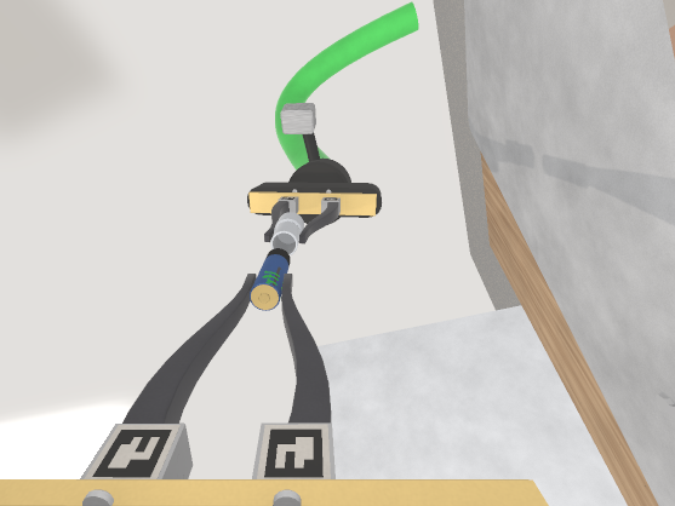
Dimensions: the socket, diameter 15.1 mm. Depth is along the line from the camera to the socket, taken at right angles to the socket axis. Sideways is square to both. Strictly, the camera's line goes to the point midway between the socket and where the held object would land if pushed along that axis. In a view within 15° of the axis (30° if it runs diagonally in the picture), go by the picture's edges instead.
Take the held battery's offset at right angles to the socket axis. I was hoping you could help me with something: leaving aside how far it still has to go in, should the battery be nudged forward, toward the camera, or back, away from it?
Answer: forward
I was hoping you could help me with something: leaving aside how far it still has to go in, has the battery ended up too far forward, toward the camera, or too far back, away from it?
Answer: back
